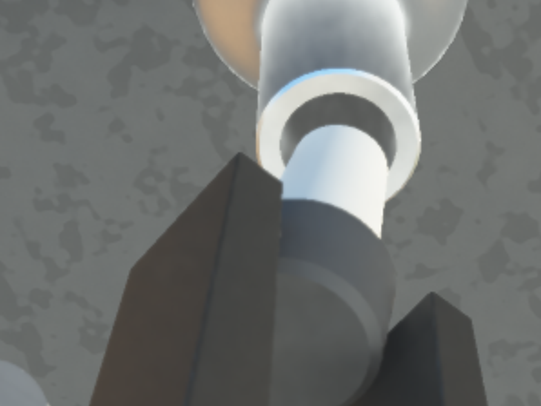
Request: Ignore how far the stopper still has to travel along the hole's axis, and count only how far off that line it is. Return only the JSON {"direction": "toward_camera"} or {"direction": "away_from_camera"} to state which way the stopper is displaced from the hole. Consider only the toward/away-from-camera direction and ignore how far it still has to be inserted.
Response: {"direction": "away_from_camera"}
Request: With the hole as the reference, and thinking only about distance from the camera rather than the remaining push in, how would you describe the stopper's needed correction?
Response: Closer to the camera
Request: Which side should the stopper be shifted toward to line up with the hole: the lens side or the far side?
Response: the lens side
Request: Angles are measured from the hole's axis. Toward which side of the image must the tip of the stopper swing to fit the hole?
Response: Left
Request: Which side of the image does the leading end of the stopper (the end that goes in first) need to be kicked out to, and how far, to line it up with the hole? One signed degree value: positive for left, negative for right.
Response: 10°
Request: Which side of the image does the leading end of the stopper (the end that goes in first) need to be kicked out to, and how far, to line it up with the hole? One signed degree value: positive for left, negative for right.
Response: 10°
